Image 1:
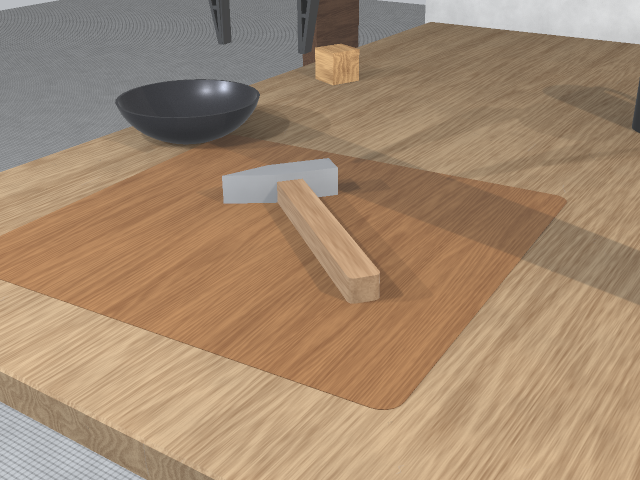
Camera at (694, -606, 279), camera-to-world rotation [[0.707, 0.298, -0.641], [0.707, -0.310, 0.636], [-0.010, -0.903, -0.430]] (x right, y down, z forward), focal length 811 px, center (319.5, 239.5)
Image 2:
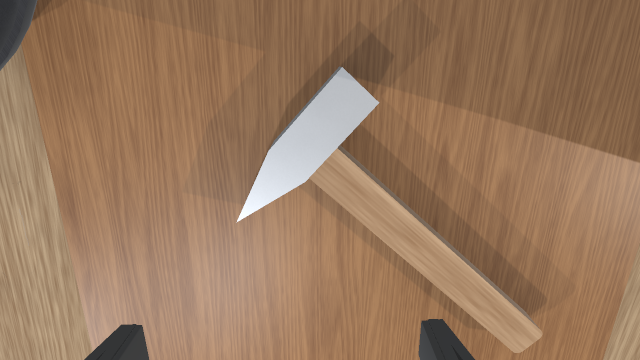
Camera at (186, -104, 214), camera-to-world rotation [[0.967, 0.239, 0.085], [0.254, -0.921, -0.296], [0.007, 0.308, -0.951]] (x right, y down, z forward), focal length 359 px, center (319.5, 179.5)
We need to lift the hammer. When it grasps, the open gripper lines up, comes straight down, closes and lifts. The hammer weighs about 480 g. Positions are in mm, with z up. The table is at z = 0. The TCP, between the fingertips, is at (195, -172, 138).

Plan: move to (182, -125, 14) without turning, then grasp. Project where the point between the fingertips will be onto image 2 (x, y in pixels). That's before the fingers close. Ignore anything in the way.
(300, 101)

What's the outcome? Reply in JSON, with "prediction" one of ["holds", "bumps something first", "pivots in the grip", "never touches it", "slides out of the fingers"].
{"prediction": "bumps something first"}

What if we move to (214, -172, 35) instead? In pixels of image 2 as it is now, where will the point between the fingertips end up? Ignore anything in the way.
(336, 207)

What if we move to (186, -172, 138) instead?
(251, 332)
